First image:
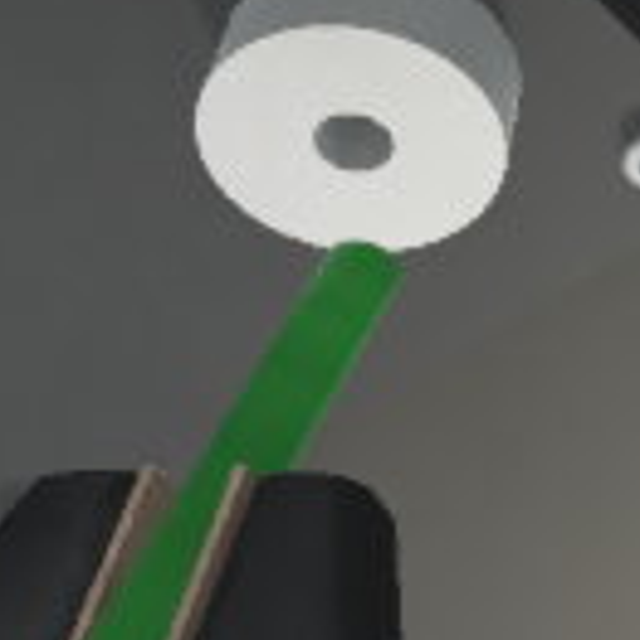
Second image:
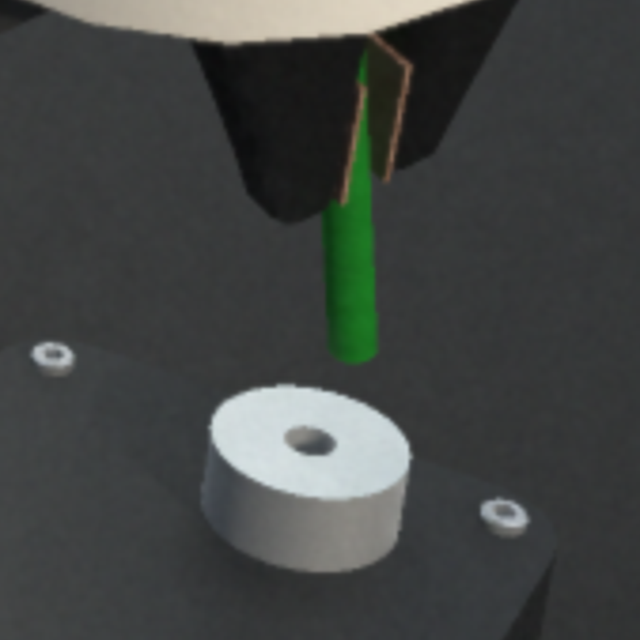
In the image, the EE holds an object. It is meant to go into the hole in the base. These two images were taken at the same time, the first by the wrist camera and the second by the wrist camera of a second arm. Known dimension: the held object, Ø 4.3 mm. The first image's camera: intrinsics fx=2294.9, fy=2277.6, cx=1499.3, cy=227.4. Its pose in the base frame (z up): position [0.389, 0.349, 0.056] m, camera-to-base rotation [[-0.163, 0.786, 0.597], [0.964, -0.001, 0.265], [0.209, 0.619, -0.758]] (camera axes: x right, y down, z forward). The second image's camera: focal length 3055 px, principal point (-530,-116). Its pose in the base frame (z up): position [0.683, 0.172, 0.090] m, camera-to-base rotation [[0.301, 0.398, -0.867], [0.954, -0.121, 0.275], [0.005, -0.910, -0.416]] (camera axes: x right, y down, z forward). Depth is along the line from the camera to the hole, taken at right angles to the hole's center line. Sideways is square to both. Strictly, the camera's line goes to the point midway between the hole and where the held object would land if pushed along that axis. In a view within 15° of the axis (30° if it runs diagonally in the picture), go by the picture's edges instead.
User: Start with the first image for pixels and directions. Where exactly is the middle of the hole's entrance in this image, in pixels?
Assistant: (353,142)
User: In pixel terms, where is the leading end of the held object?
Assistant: (364,265)
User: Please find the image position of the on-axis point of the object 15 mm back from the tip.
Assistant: (261,439)
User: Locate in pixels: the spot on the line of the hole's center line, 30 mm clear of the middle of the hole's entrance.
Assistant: (258,471)
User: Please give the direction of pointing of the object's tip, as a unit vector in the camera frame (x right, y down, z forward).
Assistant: [0.00, -0.63, 0.77]
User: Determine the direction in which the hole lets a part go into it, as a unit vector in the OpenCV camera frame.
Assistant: [-0.21, -0.62, 0.76]
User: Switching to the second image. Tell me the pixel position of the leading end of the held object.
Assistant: (352,348)
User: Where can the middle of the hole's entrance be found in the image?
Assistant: (309,441)
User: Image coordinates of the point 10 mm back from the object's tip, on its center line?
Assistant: (348,261)
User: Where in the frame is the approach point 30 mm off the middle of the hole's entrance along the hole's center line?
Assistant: (350,158)
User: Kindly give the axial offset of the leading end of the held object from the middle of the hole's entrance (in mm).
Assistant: 11 mm
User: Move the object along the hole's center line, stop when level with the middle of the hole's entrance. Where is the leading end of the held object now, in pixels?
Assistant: (338,445)
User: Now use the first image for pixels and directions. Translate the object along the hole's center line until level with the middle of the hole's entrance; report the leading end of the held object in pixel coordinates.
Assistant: (392,161)
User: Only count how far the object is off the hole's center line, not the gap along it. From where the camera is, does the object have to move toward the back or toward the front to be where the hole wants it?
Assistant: front
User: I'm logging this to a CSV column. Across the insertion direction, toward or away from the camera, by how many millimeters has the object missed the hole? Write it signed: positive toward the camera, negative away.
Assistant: -1
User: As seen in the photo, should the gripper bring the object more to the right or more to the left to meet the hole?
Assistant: It should bring it more to the left.
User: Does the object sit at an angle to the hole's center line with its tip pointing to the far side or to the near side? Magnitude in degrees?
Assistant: near side, 6 degrees
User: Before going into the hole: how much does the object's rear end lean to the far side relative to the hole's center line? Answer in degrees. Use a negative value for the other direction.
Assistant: +6
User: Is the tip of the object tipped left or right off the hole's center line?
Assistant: right
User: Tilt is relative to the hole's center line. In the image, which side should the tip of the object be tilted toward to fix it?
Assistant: Left
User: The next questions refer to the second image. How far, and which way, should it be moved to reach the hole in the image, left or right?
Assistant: 3 mm left
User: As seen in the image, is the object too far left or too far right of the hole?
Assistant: Too far right
